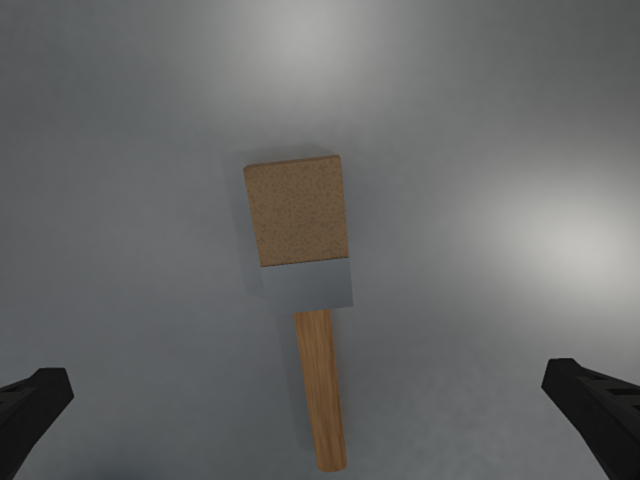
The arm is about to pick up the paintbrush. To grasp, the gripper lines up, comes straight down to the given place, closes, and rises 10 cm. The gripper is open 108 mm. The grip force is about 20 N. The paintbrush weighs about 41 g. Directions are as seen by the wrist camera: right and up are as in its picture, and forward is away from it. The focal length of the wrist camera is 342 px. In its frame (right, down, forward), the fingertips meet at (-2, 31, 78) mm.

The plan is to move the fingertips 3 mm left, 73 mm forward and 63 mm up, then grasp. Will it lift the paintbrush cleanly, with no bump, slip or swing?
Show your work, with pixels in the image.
Open fingertips: (186, 169) and (431, 168)
Their height above the table: 4 mm
Way in: clear.
The fingers overlap it by 8 mm from their tips.
Width at the pads: 41 mm
Once gripped, the pads press on it head-on.
Weight: about 41 g
Center of mass: (312, 310), 72 mm horizontally from the middle of where it's gripped
The pads can hold that.
Answer: Yes.

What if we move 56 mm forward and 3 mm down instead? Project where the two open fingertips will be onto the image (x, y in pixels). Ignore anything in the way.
(176, 329) and (451, 325)

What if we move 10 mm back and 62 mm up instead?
(34, 87) and (575, 88)

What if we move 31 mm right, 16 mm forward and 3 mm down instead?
(229, 368) and (617, 361)

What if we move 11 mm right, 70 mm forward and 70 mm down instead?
(216, 477) and (464, 470)

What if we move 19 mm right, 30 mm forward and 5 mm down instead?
(202, 359) and (541, 353)

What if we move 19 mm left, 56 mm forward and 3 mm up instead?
(128, 315) and (403, 311)
